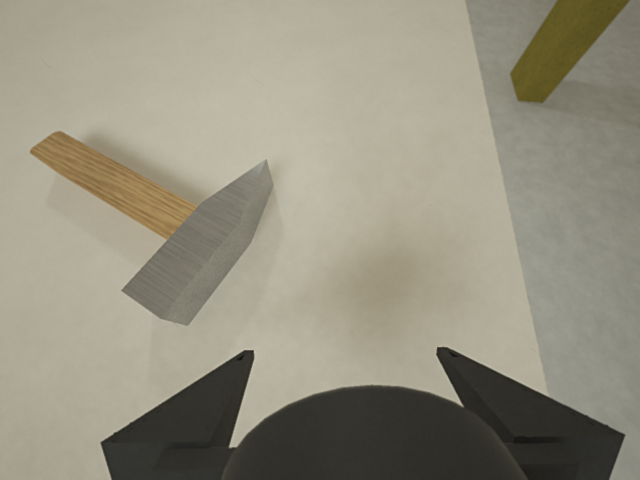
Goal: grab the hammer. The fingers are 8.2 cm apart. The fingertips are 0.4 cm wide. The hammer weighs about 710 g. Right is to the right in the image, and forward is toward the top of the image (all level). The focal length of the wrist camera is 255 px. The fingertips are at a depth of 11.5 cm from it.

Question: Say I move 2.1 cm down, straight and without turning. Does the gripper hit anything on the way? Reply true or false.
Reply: false

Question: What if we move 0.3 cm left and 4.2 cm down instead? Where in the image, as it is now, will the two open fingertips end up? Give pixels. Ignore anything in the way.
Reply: (266, 355) and (403, 353)

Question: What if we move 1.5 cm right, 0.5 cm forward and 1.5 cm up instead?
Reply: (282, 340) and (485, 337)

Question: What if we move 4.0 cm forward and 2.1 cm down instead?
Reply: (270, 280) and (408, 278)
